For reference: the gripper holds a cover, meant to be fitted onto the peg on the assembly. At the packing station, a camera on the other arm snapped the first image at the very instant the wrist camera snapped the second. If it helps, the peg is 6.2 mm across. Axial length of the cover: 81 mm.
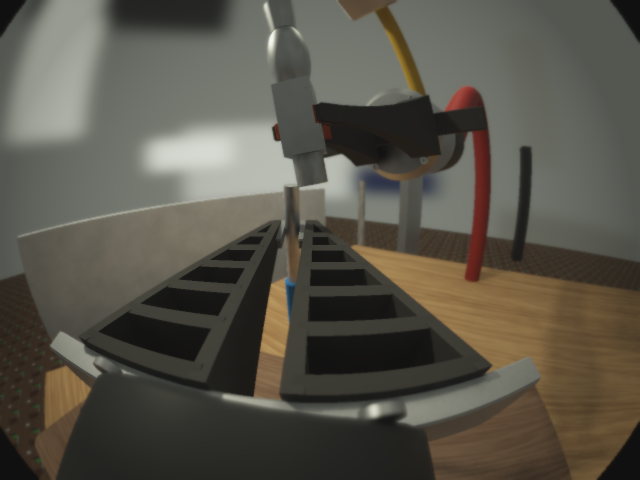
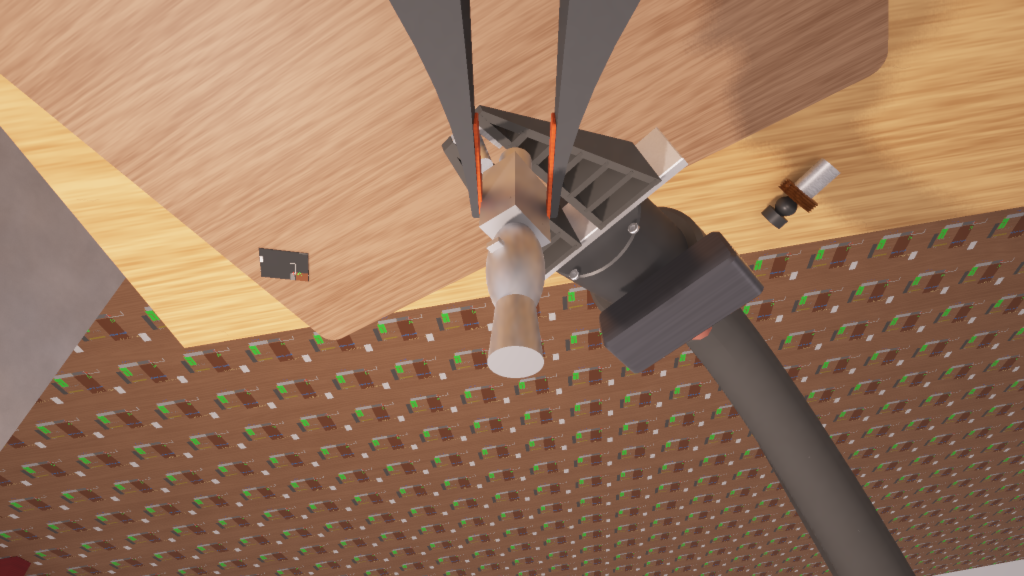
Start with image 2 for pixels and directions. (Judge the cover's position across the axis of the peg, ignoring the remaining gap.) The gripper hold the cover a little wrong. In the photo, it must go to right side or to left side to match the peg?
Left side
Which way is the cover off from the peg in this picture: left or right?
right
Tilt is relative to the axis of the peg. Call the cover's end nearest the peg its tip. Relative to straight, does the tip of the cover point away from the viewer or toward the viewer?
away
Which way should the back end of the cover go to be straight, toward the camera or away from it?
Away from the camera, by 5°.
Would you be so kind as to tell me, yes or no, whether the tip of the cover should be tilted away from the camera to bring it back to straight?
No
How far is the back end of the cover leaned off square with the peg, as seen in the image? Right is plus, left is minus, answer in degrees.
-14°
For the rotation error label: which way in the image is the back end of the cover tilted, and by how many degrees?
Left, 14°
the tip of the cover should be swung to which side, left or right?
left
